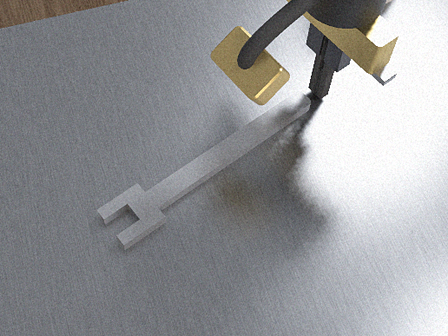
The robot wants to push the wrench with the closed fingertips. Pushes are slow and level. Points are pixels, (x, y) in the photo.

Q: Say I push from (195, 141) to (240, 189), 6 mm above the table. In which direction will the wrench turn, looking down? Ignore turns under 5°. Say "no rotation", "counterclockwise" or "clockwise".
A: clockwise
